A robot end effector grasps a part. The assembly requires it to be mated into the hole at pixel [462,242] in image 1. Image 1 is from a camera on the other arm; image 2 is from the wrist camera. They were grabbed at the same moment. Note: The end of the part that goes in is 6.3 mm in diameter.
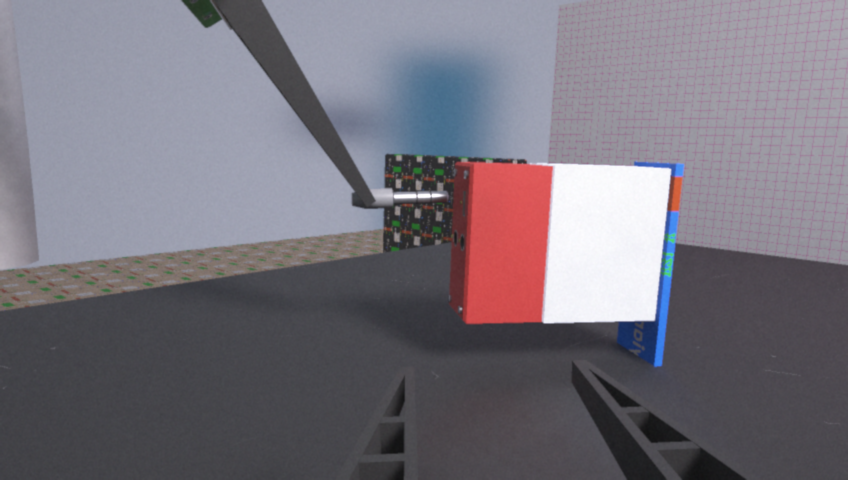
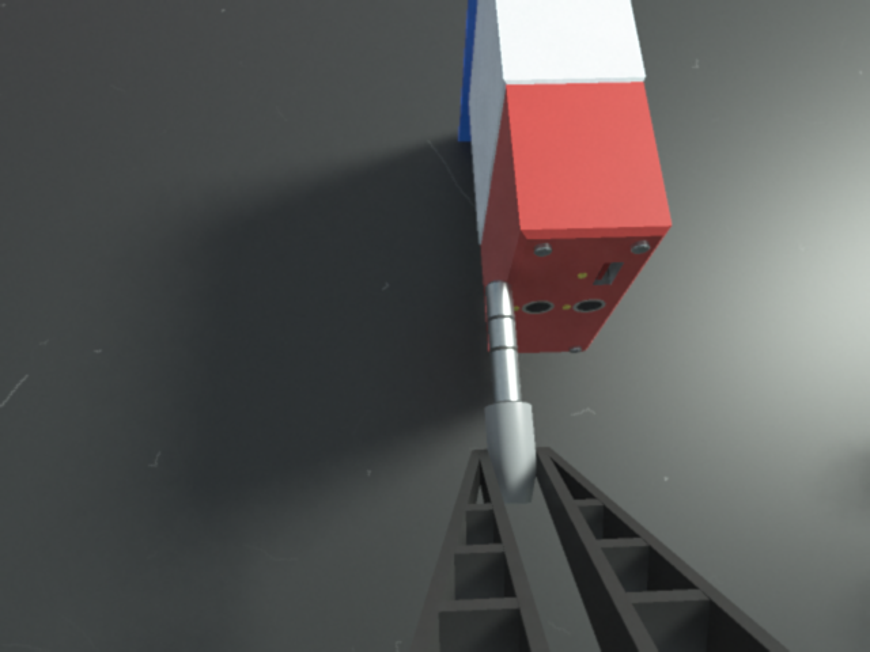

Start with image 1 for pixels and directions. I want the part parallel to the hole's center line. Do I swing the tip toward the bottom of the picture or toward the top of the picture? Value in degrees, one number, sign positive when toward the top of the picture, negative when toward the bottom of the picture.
-3

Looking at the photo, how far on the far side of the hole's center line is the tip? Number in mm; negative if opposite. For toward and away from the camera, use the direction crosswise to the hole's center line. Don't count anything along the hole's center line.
24.4

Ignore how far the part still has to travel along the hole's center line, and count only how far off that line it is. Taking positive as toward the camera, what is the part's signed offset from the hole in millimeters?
-24.4 mm

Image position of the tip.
[447, 196]

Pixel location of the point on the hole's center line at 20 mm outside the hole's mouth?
[422, 242]

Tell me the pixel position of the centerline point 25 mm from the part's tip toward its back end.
[401, 198]

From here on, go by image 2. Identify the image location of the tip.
[498, 283]

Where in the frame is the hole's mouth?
[589, 305]

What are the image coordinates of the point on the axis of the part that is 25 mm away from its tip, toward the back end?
[506, 385]

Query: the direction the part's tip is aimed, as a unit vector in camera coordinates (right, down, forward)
[-0.04, -0.94, 0.33]

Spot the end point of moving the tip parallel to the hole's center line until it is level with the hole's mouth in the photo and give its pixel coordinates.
[497, 275]

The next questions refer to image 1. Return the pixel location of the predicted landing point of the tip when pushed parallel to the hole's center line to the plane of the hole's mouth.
[451, 197]
